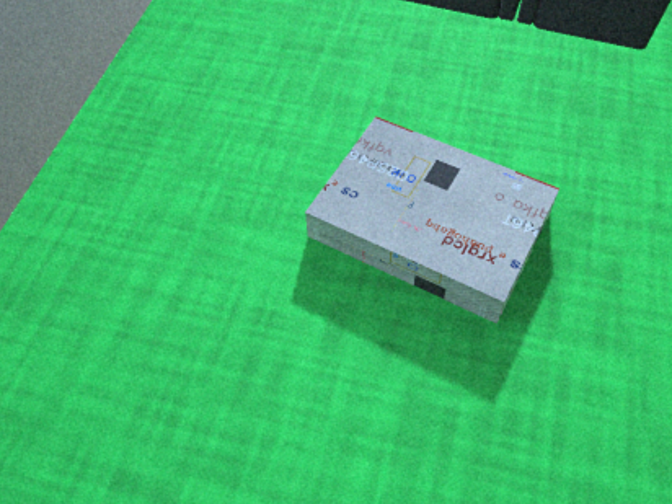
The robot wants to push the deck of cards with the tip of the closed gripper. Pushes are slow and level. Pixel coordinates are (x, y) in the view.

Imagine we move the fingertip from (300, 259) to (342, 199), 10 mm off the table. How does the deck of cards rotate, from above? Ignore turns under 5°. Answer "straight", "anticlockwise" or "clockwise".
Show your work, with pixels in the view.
In the view, it goes mostly up.
The center of mass is at (431, 212).
The push's line passes left of the center of mass.
Pushing up, left of the center of mass, turns it clockwise.
Answer: clockwise
